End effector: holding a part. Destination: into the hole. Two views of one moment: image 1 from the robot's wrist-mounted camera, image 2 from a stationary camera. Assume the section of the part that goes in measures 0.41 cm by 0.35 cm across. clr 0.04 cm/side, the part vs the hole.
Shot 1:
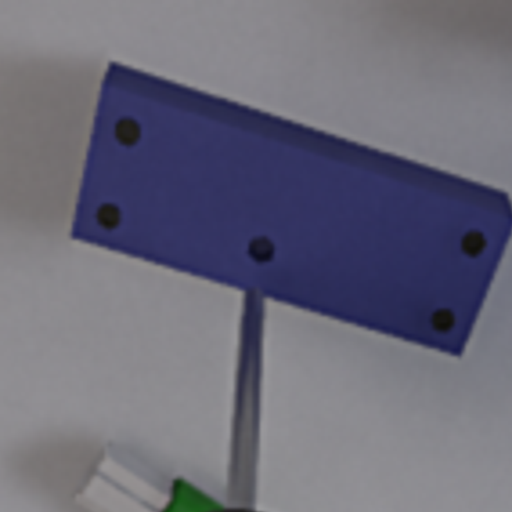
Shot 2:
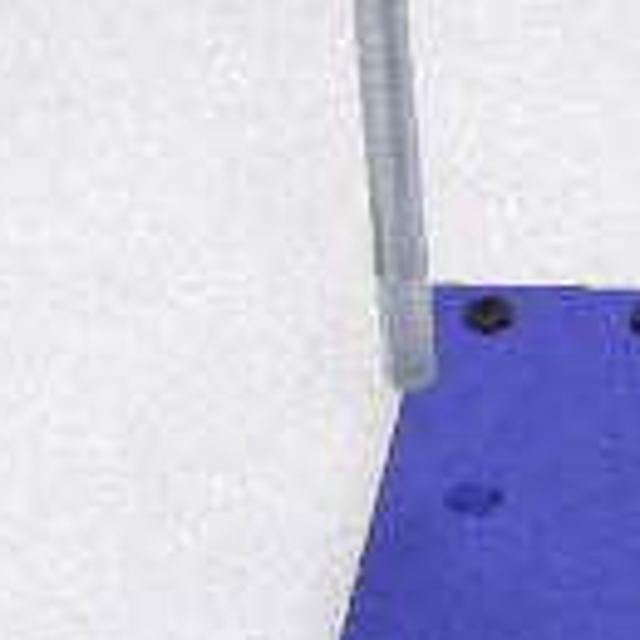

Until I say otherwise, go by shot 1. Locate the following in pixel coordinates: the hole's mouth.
(261, 250)
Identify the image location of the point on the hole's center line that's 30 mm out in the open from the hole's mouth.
(257, 323)
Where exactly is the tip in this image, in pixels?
(253, 298)
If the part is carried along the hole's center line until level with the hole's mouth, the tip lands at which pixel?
(254, 273)
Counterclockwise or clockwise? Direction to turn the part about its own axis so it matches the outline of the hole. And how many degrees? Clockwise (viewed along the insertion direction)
Can't tell exactly from this view: somewhere between 21° clockwise and 14° counterclockwise. A closer look or another angle would help.
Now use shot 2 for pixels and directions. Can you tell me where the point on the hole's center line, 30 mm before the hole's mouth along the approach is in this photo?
(447, 158)
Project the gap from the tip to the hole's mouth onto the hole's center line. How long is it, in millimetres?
10.6 mm
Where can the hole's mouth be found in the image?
(472, 499)
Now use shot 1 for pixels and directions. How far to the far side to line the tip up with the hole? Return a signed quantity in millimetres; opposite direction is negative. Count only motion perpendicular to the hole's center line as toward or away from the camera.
-4.0
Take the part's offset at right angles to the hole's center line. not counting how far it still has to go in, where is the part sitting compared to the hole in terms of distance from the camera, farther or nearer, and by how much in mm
farther, 4.0 mm
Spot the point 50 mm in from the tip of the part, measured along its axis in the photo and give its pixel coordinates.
(244, 443)
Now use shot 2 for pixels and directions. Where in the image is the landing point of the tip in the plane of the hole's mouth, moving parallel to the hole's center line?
(419, 498)
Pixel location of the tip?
(410, 380)
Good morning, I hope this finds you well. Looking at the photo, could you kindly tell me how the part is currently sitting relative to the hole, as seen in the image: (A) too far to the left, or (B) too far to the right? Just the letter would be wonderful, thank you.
A
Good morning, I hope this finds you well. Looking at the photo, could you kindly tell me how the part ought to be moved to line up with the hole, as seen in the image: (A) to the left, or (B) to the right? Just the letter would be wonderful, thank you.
B
